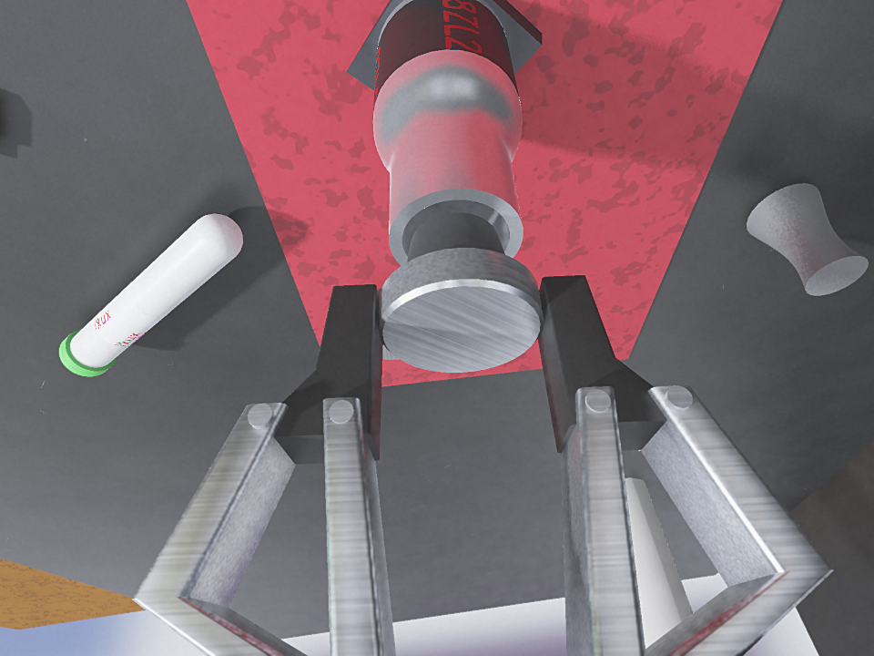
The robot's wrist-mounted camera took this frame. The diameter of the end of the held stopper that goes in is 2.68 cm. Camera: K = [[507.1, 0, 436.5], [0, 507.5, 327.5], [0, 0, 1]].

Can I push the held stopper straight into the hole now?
Yes. It's lined up and straight, so push it straight in.
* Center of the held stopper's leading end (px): (454, 245)
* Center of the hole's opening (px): (455, 240)
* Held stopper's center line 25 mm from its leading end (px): (460, 325)
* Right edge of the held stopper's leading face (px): (498, 241)
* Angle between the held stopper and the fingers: 0 degrees
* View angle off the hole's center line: 47 degrees
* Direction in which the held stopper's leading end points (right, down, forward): [-0.03, -0.83, 0.55]
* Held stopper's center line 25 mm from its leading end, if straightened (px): (460, 325)
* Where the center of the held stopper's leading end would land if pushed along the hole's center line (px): (454, 241)
